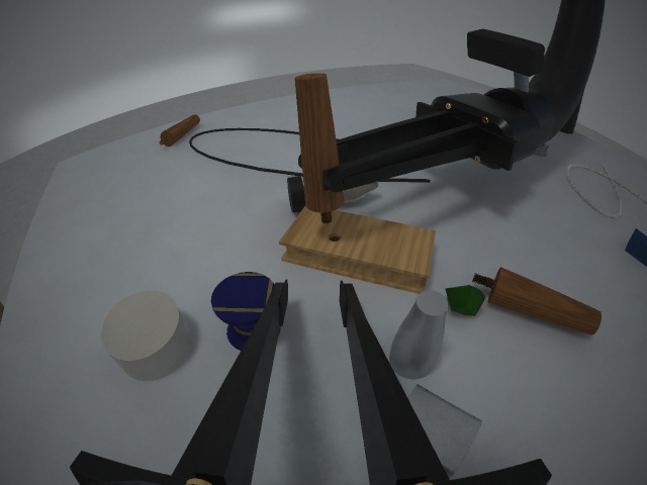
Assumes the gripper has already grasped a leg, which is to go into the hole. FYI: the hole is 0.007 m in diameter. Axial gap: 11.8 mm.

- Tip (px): (326, 221)
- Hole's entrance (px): (334, 237)
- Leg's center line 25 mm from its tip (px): (322, 183)
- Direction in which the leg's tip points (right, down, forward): [0.11, 0.77, 0.63]
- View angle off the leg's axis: 55°
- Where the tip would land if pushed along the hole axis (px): (326, 236)

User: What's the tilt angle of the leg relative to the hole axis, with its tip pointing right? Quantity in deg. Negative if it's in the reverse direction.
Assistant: +4

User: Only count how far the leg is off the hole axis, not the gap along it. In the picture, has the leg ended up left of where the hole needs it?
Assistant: Yes

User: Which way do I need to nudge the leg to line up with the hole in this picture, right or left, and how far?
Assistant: Right, 5 mm
